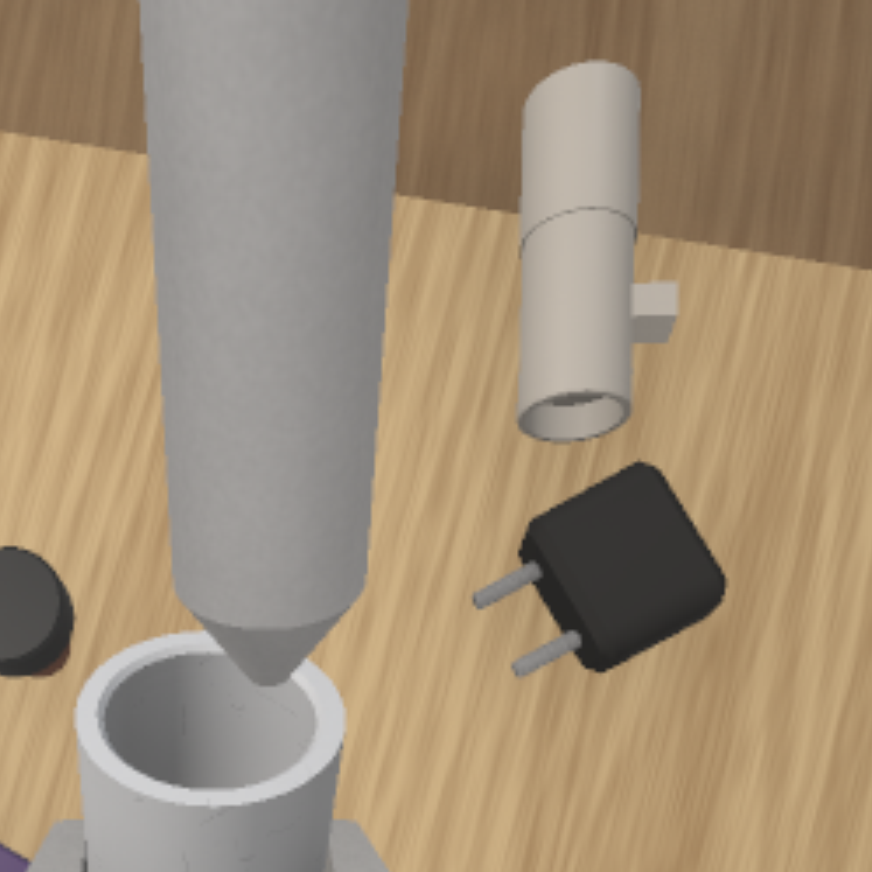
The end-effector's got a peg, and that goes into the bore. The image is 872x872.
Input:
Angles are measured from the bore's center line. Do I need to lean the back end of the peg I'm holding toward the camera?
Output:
Yes.
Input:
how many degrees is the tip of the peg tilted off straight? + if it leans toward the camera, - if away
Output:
+4°
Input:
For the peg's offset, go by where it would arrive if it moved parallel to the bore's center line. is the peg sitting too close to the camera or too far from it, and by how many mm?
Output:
too close to the camera, 1.6 mm
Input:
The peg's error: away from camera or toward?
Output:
Toward the camera.
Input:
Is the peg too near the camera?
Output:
Yes
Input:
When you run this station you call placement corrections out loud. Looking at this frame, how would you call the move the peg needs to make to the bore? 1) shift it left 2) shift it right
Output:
1
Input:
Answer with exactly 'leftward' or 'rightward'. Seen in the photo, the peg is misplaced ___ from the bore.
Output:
rightward
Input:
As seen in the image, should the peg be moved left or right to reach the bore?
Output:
Left
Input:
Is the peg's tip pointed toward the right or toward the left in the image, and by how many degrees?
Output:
Toward the right, 3°
